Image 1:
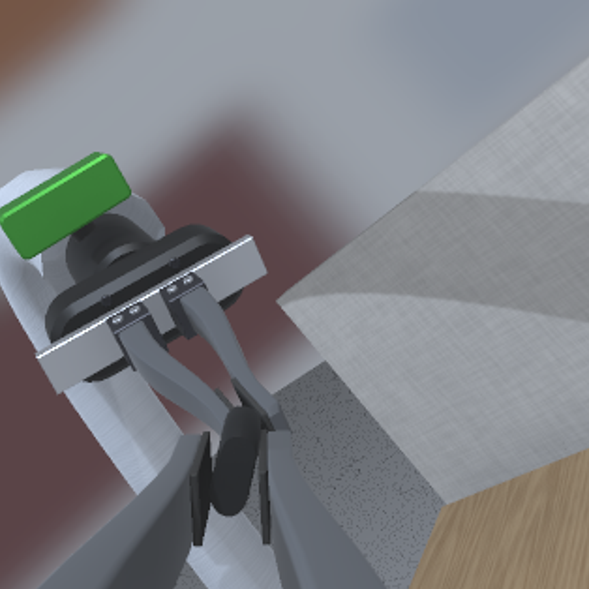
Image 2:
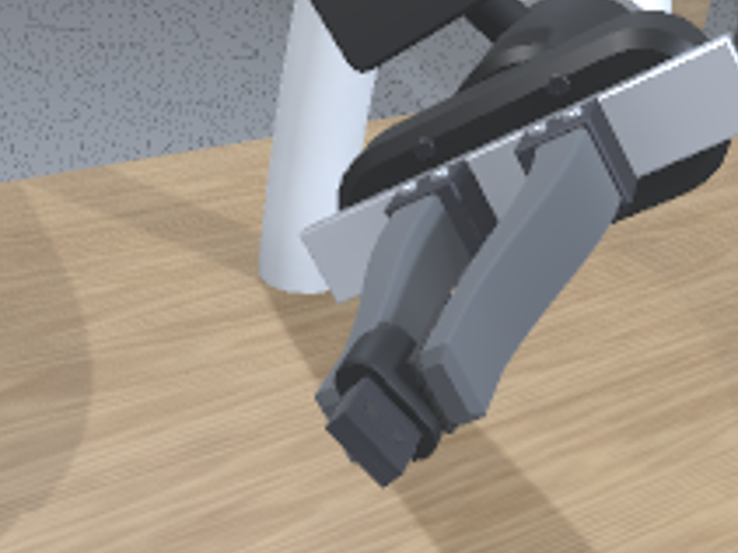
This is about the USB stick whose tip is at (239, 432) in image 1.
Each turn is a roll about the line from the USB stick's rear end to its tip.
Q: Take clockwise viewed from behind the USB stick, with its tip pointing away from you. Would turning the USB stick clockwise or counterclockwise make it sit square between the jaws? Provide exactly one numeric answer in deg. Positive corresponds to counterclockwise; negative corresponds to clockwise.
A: 16.0

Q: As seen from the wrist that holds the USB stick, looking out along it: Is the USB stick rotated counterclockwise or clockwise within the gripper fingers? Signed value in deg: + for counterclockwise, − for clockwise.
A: -16.0

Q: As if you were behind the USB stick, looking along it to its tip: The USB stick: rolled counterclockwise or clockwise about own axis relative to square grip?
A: Clockwise

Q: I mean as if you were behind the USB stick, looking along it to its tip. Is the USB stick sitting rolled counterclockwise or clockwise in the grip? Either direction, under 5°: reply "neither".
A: Clockwise

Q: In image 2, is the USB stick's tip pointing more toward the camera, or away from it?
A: Toward
